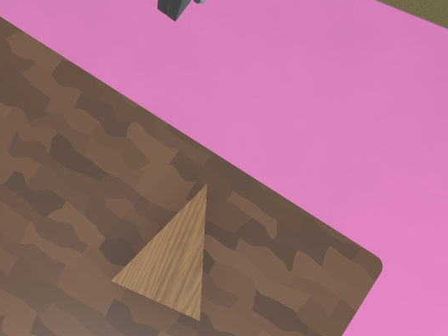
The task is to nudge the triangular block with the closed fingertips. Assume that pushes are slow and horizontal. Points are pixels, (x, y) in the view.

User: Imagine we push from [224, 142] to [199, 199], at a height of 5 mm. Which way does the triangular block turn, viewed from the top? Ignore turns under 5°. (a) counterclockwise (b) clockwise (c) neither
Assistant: c
